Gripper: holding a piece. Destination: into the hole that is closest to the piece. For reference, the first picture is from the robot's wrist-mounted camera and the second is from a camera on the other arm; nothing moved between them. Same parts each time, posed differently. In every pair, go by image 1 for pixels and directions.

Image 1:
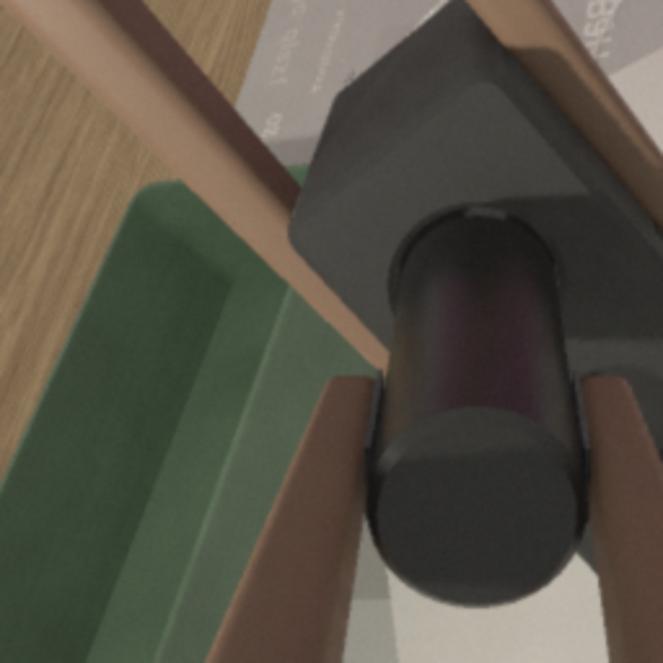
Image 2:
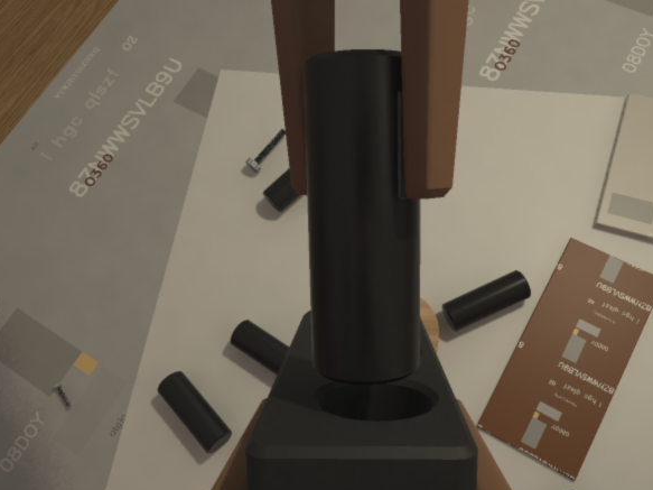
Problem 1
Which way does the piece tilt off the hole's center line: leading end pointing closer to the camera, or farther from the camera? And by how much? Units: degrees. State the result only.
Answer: 2 deg farther

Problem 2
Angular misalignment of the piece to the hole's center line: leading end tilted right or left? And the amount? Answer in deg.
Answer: 0 deg

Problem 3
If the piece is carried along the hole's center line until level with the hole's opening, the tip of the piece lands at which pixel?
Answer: [478, 267]

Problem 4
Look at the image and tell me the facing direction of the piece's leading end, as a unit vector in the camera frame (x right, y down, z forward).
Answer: [-0.01, -0.20, 0.98]

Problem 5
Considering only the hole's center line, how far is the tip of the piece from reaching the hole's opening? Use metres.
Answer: 0.006 m

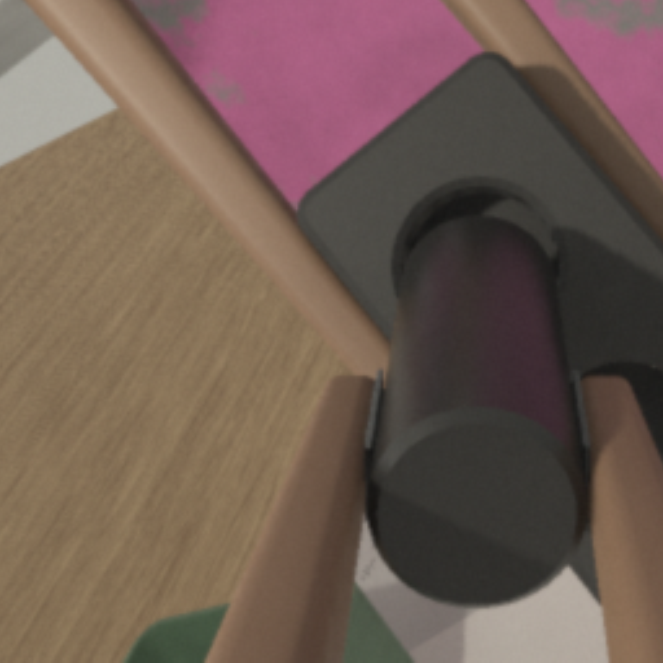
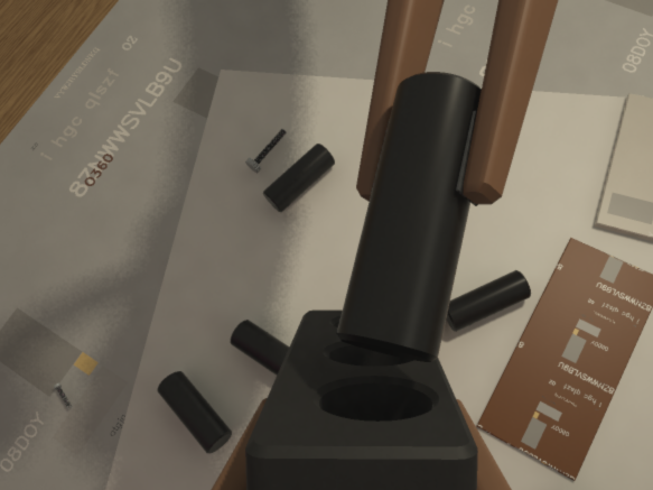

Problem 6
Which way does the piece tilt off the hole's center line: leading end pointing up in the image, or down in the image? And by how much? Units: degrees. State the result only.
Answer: 23 deg up

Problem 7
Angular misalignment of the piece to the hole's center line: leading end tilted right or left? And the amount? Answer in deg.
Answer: 2 deg left

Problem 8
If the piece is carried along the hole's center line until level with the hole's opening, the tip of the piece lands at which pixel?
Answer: [480, 288]

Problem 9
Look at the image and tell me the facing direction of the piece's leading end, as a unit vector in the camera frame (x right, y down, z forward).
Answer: [-0.01, -0.20, 0.98]

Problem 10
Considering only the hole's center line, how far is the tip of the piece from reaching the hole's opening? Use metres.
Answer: 0.008 m

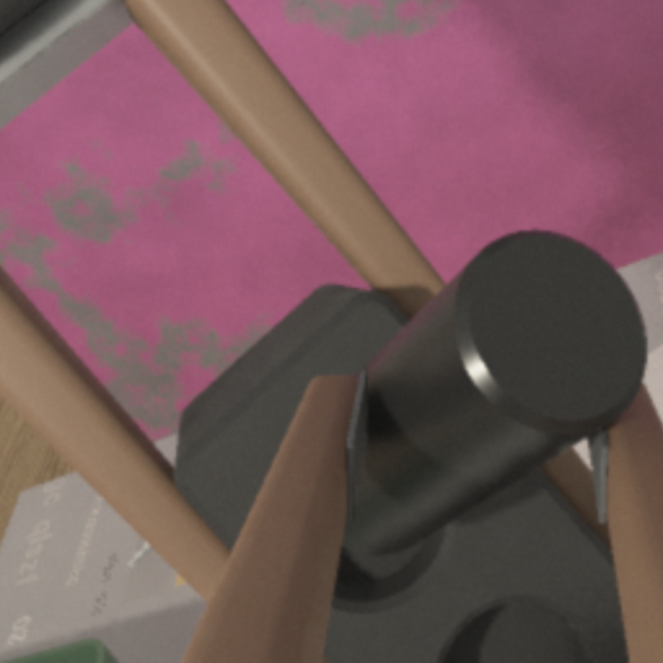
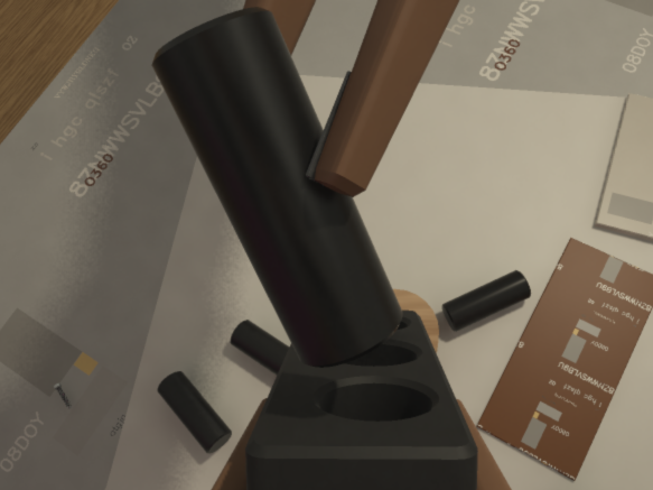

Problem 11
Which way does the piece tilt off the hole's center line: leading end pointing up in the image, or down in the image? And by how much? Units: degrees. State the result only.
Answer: 22 deg down

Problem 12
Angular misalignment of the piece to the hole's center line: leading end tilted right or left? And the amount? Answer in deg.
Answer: 11 deg left

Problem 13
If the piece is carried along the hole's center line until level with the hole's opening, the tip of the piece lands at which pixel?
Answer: [360, 458]

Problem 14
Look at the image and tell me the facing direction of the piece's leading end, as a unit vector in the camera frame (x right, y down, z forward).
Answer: [-0.38, 0.50, 0.78]

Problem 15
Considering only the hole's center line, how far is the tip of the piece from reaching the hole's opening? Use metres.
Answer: 0.013 m
